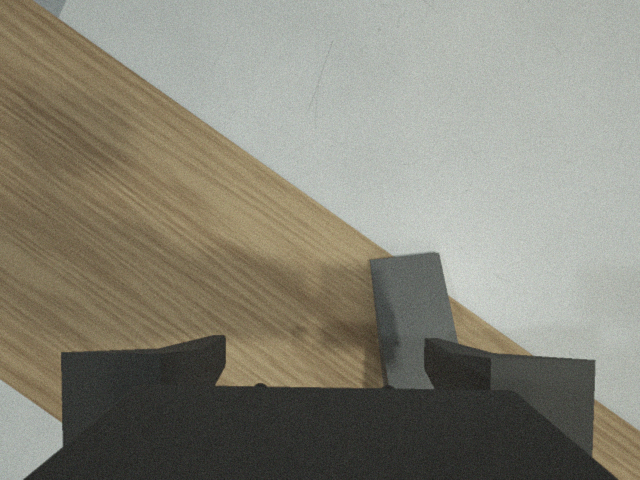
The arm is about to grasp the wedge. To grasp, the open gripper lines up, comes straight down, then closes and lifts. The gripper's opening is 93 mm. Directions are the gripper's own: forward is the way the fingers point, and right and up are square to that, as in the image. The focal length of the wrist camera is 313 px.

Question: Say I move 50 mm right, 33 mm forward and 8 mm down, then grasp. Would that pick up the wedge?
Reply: Yes.

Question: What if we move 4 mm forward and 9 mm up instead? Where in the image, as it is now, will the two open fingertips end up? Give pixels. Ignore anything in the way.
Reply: (228, 329) and (421, 331)

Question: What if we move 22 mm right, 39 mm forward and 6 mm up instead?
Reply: (284, 316) and (441, 318)
